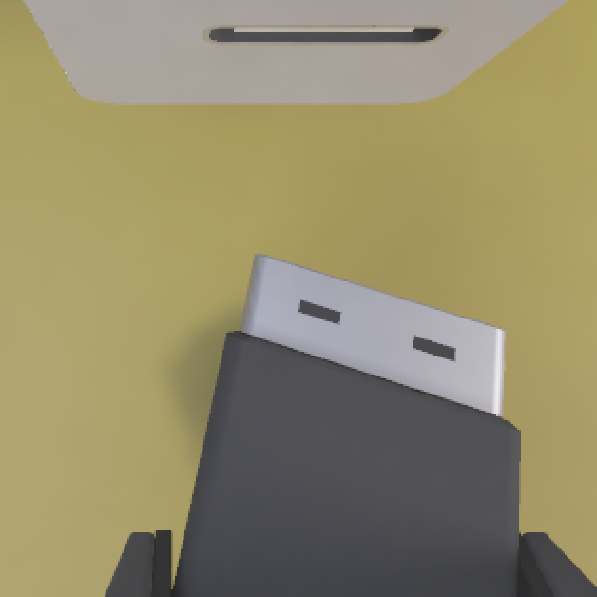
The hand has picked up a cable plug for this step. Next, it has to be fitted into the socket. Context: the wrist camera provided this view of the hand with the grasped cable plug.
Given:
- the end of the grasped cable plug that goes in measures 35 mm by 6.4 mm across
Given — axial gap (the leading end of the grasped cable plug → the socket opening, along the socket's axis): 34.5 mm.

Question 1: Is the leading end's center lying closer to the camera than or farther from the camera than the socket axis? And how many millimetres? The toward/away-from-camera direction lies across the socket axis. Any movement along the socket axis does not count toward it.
10.8 mm farther
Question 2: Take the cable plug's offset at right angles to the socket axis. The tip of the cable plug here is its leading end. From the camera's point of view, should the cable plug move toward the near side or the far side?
Toward the near side.
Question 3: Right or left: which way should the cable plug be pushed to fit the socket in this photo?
It should be pushed to the left.
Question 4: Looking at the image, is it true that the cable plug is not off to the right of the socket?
No
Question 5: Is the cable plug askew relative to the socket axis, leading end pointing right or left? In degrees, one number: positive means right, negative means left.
15
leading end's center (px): (375, 290)
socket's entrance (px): (324, 34)
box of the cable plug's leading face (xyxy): [255, 253, 504, 329]
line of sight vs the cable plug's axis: 87°
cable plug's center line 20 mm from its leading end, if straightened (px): (397, 471)
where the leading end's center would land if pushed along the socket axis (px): (346, 54)
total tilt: 16°
